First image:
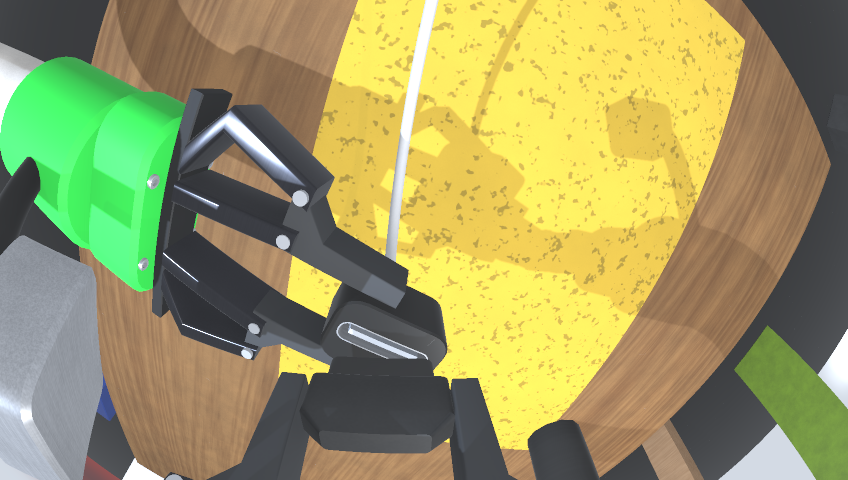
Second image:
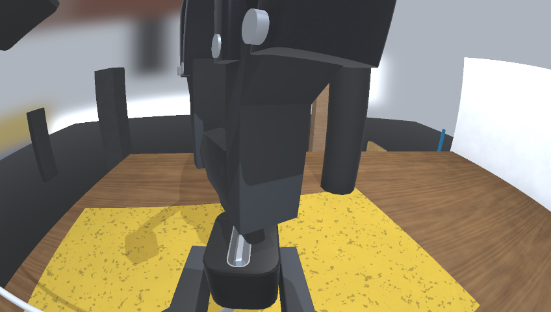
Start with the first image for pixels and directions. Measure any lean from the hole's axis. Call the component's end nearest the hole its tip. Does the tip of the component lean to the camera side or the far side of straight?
It leans to the far side, by 8.9°.
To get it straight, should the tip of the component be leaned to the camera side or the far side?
Lean it 8.9° to the camera side.
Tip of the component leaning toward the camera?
No
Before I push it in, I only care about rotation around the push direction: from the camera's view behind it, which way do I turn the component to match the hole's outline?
Clockwise
